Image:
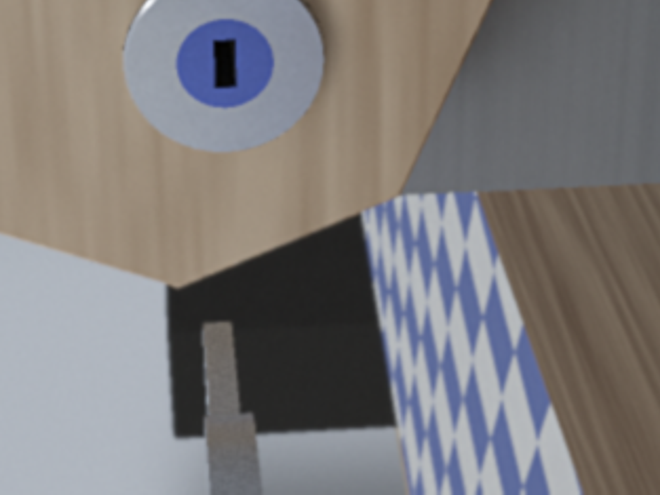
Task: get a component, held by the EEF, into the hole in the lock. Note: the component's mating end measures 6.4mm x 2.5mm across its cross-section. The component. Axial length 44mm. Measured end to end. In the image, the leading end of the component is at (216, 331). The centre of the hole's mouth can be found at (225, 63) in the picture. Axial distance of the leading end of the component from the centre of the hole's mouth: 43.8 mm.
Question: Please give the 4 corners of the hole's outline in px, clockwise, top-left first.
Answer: (212, 39), (235, 38), (237, 87), (214, 88)

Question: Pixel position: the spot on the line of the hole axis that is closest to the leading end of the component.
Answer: (251, 270)

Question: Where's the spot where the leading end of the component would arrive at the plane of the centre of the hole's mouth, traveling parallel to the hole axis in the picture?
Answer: (199, 110)

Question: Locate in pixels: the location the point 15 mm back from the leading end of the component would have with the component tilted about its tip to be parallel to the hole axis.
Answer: (225, 446)

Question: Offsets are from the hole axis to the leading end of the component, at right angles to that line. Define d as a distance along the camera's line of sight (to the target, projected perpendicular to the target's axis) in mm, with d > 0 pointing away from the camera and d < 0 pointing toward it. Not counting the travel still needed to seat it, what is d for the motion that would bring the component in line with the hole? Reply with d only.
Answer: -6.2

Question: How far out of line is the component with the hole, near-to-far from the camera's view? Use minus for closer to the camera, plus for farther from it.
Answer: +6.2 mm

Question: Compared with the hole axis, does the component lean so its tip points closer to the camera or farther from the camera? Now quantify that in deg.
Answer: 0°
